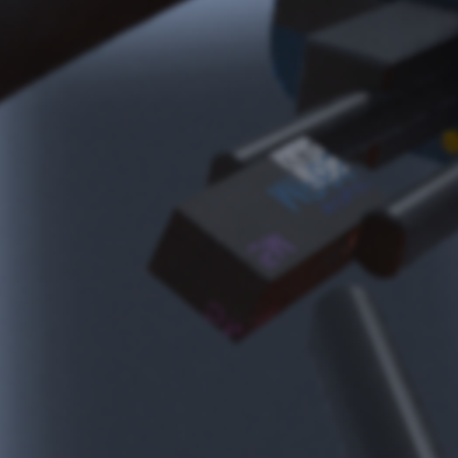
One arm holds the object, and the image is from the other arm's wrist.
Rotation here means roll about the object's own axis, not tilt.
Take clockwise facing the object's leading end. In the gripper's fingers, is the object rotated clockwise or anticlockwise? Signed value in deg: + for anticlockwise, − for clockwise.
-18
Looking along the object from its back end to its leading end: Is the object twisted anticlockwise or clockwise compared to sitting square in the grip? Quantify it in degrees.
18° anticlockwise
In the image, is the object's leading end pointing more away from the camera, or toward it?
Toward
